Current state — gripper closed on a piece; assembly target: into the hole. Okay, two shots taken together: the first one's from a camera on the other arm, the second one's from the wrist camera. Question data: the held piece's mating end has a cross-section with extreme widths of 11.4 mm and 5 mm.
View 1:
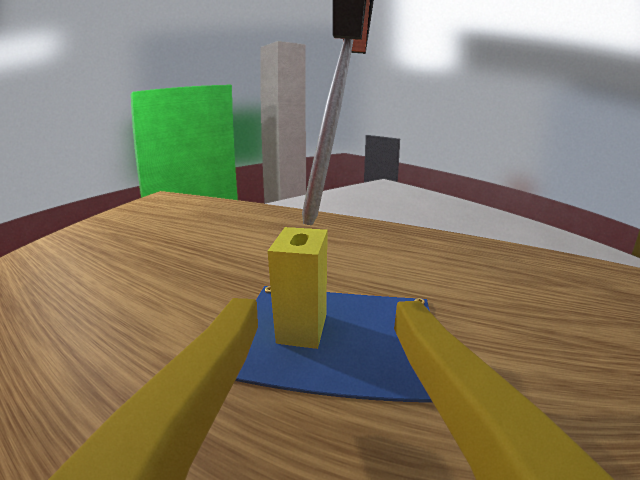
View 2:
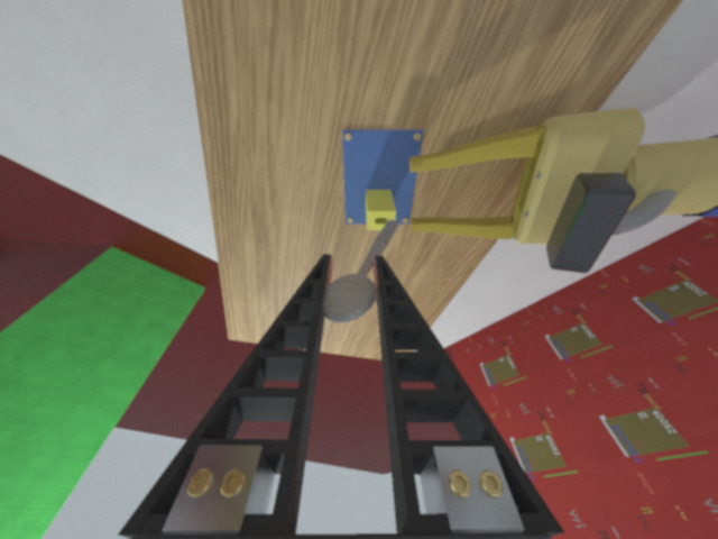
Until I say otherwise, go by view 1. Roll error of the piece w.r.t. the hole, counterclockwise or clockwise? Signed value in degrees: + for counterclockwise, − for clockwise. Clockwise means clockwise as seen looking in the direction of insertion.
-2

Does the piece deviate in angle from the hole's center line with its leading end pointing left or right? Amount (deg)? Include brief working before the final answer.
Leading end at (307, 224)
50 mm back along its center line: (334, 102)
If it were straight, that would be at (307, 91)
The difference has a component of 29.9 px right
At about 2.68 px/mm, that's 29.9 / 2.68 = 11.2 mm
Its rear end leans asin(11.2 / 50) = 13° that way, so its leading end points left
Final answer: 13° left

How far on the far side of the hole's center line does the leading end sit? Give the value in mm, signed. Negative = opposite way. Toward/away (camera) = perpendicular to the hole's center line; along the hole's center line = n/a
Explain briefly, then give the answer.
View 1: leading end at (307, 224), hole at (299, 239)
View 2: leading end at (394, 221), hole at (381, 221)
Let g be the gap along the axis, d the offset away from view 1's camera, and s the offset to the right in view 1
s ≈ 3.5 mm
In view 1 it looks 5.7 mm out along the axis: 0.92 g + 0.39 d - 0.01 s = 5.7
In view 2 it looks 11.6 mm across the axis (right is positive): -1.0 d - 0.02 s = 11.6
Solving: g = 11.2 mm, d = -11.7 mm
Final answer: -11.7

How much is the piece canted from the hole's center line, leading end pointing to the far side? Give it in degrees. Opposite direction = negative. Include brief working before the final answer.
If it were straight, the piece would be seen about 70° from end-on
It's seen about 87° from end-on
Its rear end leans 87 - 70 = 17° to the far side, so its leading end points to the near side
Final answer: -17

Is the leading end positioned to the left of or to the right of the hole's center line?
right

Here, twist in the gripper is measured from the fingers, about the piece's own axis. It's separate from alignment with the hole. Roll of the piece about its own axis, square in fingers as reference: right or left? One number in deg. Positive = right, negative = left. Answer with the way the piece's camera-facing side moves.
-2
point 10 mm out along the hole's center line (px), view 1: (299, 217)
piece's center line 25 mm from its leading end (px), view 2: (388, 231)
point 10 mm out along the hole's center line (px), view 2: (382, 226)
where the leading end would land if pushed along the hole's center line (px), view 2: (392, 215)
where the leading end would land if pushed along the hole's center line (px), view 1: (308, 250)
